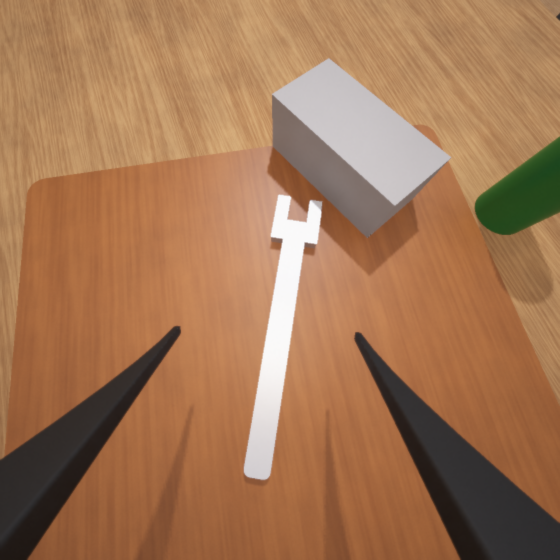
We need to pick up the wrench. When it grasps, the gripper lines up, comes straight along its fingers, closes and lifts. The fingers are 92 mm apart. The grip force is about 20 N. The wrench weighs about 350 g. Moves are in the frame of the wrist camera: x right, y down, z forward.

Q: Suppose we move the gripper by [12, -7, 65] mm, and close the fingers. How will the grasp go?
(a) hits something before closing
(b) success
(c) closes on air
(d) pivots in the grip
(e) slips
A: b

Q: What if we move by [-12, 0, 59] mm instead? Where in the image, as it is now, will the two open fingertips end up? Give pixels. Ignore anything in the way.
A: [195, 313] and [315, 318]

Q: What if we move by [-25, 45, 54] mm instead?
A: [176, 374] and [298, 378]
